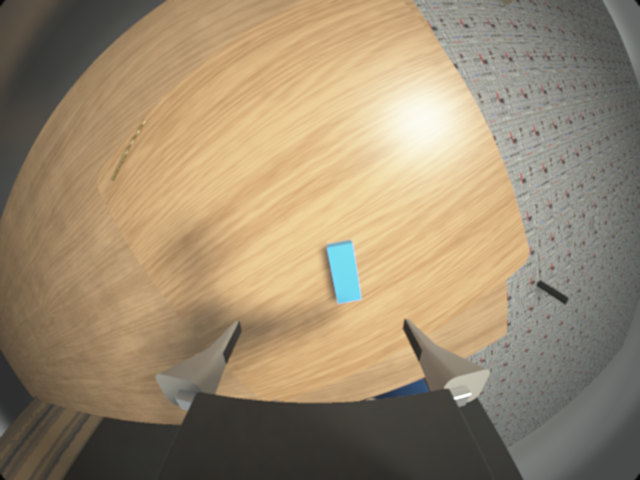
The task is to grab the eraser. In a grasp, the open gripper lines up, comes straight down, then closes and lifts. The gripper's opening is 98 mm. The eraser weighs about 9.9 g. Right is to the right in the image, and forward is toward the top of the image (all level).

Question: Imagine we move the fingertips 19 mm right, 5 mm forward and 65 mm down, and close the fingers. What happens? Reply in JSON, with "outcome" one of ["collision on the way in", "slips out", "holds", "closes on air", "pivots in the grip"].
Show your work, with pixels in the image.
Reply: Open fingertips: (285, 277) and (402, 274)
Their height above the table: 15 mm
Way in: clear.
Between the pads: nothing. They close 4 mm short of it.
Answer: {"outcome": "closes on air"}

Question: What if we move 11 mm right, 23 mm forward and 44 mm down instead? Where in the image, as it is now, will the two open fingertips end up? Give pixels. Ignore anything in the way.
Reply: (269, 265) and (403, 263)

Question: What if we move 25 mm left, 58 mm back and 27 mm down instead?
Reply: (232, 361) and (352, 364)

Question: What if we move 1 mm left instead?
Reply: (239, 325) and (401, 323)

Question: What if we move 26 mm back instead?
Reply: (247, 357) and (396, 355)
